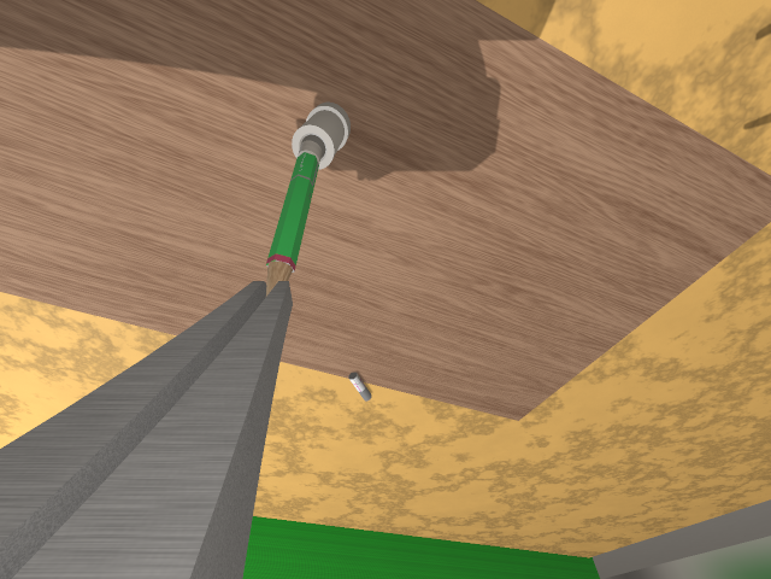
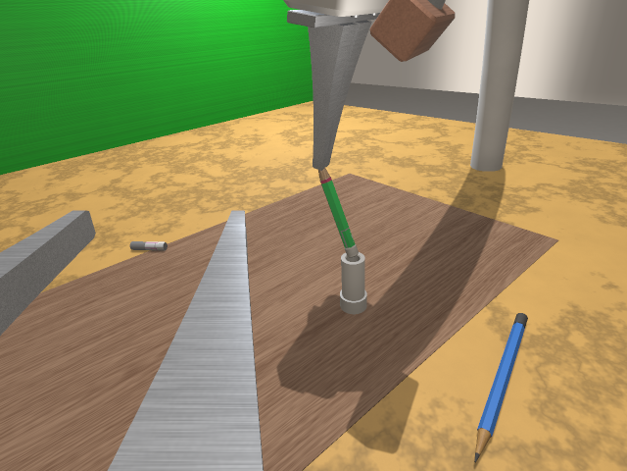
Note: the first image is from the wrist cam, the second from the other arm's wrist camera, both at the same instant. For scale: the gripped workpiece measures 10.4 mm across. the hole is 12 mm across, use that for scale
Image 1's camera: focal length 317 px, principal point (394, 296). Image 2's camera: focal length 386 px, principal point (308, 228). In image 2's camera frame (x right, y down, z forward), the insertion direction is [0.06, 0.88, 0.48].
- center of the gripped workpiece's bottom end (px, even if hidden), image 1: (311, 149)
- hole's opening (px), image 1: (313, 148)
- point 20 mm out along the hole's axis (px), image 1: (303, 160)
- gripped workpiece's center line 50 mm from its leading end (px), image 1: (291, 225)
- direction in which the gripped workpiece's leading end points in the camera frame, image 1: [0.03, -0.86, 0.51]
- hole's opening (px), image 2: (352, 257)
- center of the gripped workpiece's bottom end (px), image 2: (353, 255)
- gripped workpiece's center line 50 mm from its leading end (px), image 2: (333, 202)
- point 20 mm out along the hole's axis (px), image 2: (352, 237)
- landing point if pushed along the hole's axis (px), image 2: (353, 257)
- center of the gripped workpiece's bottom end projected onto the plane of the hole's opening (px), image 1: (312, 147)
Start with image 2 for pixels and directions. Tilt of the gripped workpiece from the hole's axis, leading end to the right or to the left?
right
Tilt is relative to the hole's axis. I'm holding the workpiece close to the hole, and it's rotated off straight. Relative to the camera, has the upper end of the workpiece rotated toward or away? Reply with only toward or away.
away
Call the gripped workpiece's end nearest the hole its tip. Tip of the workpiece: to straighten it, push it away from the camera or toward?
Away
